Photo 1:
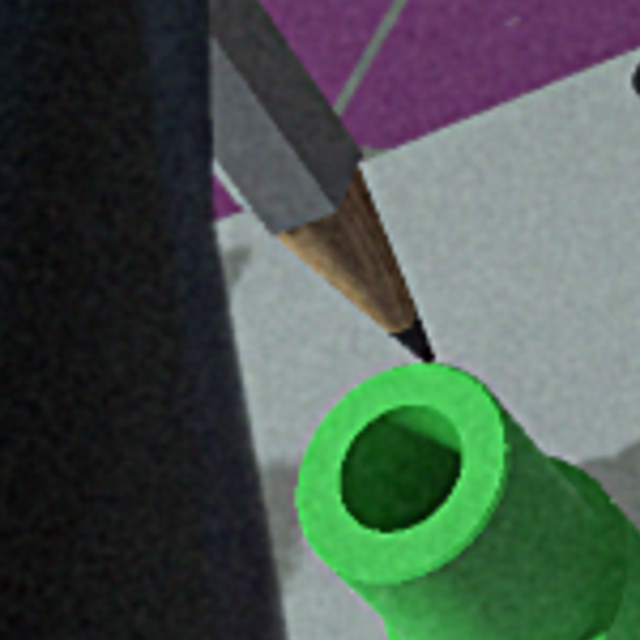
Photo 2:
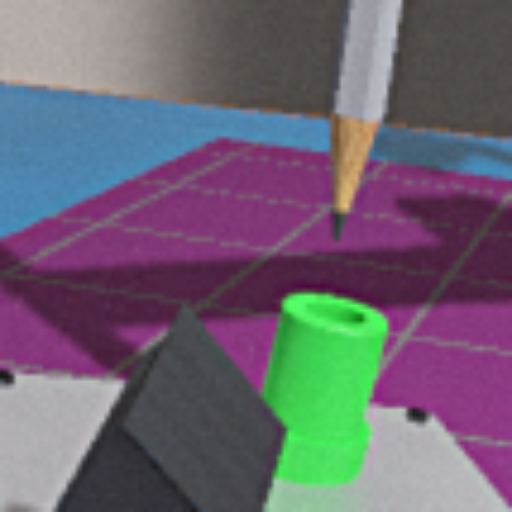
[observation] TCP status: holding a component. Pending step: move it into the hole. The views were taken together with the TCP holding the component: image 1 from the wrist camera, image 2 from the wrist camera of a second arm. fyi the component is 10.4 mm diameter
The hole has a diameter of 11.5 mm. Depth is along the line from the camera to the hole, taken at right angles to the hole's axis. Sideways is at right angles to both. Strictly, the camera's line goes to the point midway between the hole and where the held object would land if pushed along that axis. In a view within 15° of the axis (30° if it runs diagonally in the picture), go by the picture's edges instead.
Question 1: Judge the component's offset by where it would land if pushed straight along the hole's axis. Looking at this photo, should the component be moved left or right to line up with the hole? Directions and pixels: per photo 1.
It should be moved left.

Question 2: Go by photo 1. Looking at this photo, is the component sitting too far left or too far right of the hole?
It's sitting too far right.

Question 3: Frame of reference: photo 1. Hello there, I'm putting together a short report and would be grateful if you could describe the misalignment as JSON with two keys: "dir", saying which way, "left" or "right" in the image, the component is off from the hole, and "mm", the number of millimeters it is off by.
{"dir": "right", "mm": 7.6}

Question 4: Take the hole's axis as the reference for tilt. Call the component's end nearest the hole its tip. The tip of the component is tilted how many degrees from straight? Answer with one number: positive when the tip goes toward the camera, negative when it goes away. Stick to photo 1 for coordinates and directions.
+3°

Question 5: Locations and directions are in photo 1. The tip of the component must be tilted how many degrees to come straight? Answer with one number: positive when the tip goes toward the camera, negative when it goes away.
-3°

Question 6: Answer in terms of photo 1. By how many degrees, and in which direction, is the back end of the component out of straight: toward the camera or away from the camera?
3°, away from the camera

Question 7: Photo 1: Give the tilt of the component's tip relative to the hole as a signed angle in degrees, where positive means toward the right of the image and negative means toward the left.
-4°
